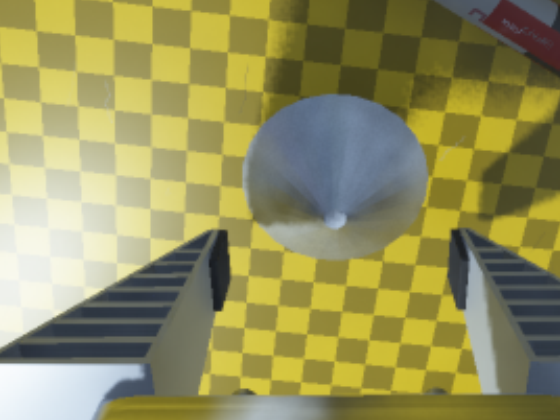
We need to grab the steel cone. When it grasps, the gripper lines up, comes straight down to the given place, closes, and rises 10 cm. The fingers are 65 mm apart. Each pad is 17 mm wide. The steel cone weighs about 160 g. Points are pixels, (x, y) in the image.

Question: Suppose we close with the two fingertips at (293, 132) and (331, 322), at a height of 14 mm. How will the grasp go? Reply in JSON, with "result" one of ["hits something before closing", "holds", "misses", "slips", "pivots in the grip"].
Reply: {"result": "slips"}
